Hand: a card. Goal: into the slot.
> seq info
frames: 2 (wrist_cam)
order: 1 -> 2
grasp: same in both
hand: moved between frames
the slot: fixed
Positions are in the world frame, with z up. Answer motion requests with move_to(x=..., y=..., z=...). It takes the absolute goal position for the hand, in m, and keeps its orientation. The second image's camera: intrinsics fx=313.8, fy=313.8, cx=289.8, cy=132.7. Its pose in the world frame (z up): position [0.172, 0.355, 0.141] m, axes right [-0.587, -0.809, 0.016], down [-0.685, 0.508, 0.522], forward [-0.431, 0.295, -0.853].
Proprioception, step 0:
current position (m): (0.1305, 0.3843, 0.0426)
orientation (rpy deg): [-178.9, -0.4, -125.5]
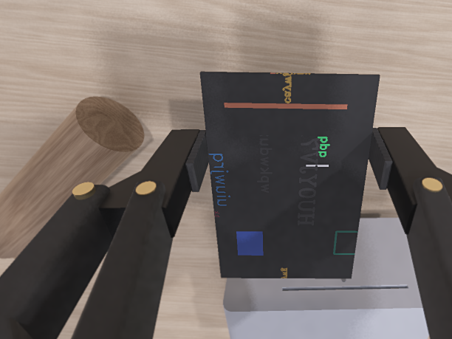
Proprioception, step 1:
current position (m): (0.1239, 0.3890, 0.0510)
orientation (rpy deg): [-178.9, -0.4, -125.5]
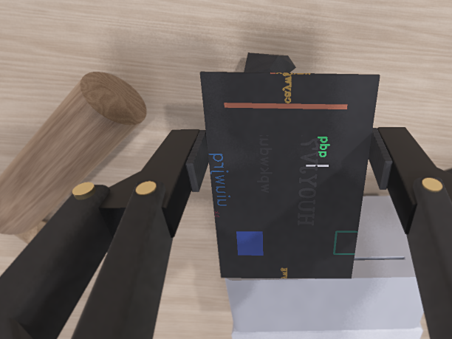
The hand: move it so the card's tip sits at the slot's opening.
move_to(x=0.1084, y=0.3689, z=0.0418)

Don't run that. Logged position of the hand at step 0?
(0.1305, 0.3843, 0.0426)
